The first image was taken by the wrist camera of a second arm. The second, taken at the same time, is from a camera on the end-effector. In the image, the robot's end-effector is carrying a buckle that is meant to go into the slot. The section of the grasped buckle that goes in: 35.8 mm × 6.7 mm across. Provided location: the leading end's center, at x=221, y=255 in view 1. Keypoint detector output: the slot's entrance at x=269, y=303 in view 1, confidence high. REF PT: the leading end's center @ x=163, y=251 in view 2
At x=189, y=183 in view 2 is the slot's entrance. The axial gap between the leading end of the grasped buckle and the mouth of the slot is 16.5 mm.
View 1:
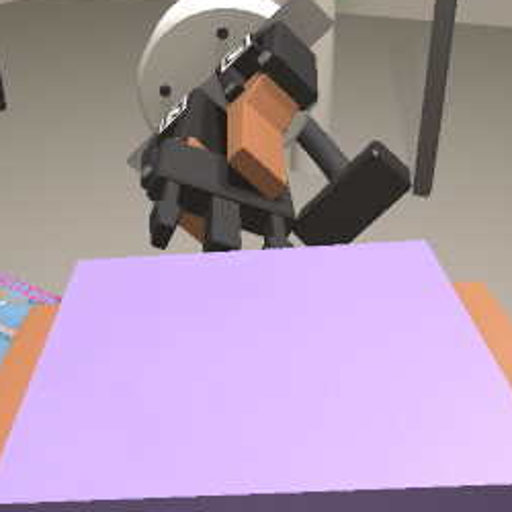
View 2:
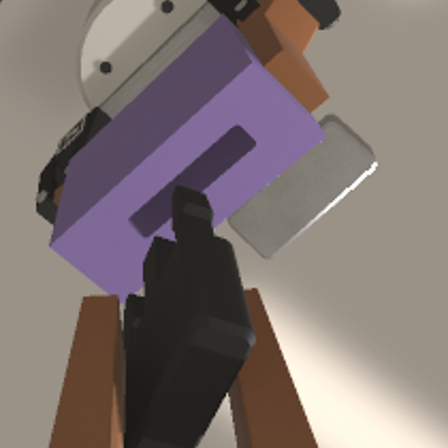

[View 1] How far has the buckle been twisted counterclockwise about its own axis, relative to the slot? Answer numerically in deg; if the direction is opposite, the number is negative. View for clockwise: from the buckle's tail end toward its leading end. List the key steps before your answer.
Across its leading end, its midline runs from x=154, y=234 to x=287, y=275
Matched to the slot, that would run from x=151, y=259 to x=292, y=250
So it's rolled about 25° counterclockwise
Answer: +25
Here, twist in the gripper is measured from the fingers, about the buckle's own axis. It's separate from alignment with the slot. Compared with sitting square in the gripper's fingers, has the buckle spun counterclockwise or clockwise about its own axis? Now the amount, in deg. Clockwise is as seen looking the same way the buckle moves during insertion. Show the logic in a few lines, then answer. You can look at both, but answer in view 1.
Across its leading end, its midline runs from x=154, y=234 to x=287, y=275
Square in the fingers, that would run from x=169, y=212 to x=270, y=295
So it's rolled about 24° clockwise
Answer: clockwise, 24°
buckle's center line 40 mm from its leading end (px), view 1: x=222, y=172
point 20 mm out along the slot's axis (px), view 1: x=262, y=244
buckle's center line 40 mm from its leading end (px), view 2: x=174, y=417
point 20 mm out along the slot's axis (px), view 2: x=197, y=233
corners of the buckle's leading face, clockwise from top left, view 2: x=176, y=184, x=207, y=194, x=152, y=313, x=123, y=304
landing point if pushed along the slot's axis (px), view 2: x=161, y=209
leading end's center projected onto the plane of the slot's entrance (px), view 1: x=221, y=305
